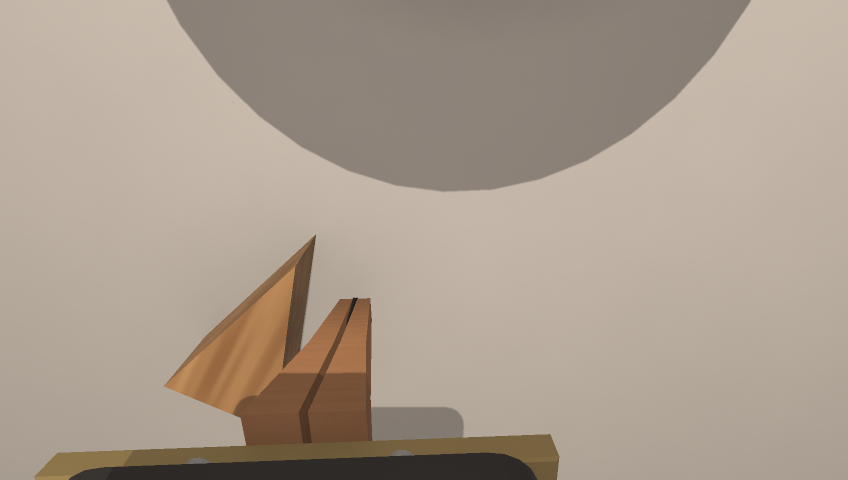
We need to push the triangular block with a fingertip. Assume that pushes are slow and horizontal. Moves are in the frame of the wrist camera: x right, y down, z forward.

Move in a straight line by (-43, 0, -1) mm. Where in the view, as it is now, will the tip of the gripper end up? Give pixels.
(225, 307)

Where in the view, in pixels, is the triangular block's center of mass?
(258, 340)

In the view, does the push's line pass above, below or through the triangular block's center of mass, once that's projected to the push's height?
Above it

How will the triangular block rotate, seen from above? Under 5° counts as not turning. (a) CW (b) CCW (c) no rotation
b
